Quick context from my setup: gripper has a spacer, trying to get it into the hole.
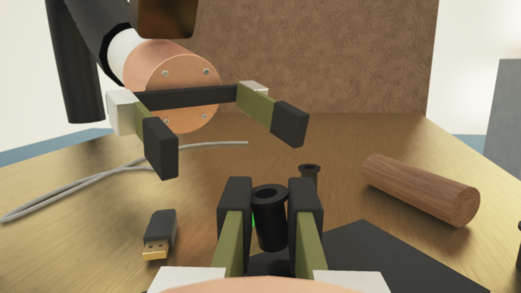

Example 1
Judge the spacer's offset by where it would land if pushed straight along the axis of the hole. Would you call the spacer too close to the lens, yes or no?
No

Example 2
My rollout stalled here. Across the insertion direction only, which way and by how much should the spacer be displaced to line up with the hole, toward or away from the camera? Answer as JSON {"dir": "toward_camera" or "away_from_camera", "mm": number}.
{"dir": "toward_camera", "mm": 4.2}

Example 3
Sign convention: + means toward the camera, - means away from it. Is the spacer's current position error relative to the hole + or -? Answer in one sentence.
The error is -.

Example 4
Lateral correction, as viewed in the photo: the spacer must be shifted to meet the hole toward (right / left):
Right

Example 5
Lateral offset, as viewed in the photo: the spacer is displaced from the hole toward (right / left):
Left

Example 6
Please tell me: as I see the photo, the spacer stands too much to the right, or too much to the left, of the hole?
Too much to the left

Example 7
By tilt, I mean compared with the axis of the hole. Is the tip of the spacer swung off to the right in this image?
Yes.

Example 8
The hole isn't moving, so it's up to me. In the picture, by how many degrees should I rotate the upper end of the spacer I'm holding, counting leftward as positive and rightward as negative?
-6°

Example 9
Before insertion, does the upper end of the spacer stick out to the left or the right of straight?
left
